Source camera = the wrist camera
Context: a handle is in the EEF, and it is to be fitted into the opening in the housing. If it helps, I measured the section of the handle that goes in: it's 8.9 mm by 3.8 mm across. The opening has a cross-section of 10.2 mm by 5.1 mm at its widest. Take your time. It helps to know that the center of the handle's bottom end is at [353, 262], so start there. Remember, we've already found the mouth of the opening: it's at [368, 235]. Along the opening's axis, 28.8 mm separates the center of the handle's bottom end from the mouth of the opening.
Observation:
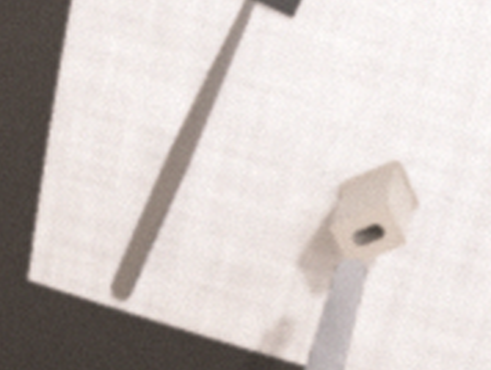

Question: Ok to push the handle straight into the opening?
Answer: No. Tilt the handle's tail end 5° towards the camera, pivoting on its leading end. Turn it 27° counterclockwise, as seen from its tail end. Move the handle 2 mm right and 2 mm away from the camera. Then push it straight in.
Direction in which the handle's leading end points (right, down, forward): [0.18, -0.38, 0.91]
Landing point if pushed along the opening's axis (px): [364, 226]
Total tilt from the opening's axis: 5°
